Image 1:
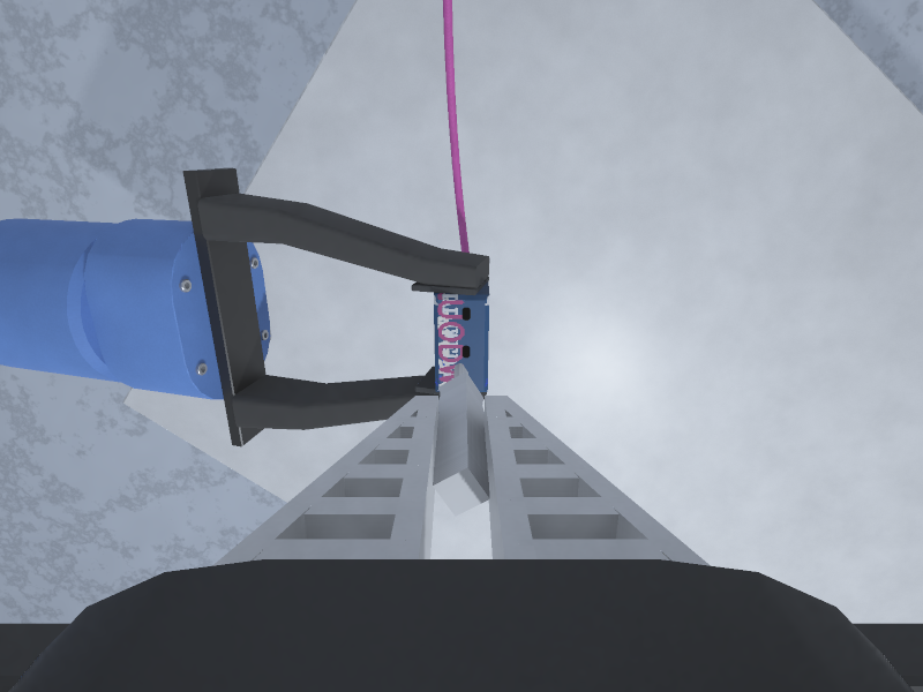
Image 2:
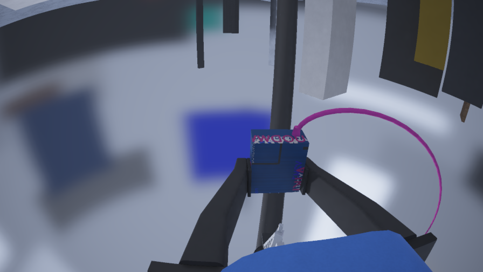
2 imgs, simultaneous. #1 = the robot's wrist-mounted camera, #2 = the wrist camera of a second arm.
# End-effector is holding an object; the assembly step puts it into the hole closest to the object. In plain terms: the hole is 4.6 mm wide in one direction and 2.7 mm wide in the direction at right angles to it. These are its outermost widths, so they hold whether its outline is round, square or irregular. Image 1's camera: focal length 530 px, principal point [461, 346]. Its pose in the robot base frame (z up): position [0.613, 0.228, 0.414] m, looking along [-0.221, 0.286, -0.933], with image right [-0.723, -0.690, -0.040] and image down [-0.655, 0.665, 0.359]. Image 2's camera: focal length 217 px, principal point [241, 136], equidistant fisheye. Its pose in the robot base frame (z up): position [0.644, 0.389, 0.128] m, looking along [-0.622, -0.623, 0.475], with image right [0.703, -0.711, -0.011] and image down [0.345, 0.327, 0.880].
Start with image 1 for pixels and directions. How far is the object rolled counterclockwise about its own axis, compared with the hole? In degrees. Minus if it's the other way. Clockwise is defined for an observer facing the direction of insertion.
31

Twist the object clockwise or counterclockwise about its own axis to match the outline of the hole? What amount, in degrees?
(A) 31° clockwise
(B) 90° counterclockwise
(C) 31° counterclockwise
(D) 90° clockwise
A

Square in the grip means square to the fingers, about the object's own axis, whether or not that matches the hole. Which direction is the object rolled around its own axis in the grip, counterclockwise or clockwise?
Counterclockwise

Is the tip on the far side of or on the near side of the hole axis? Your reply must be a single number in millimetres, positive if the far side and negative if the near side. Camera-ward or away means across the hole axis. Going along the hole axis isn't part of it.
-1.8

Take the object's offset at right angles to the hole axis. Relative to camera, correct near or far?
Far

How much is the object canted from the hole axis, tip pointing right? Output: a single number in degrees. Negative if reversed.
-2

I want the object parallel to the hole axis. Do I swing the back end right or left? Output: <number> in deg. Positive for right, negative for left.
-2
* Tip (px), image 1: [461, 370]
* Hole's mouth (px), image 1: [466, 313]
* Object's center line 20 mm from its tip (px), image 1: [461, 407]
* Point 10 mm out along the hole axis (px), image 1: [465, 323]
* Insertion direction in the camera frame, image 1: [0.03, -0.36, 0.93]
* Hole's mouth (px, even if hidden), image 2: [287, 183]
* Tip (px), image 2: [281, 224]
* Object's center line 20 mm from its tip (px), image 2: [278, 235]
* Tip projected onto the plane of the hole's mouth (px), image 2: [289, 183]
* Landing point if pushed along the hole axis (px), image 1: [465, 308]
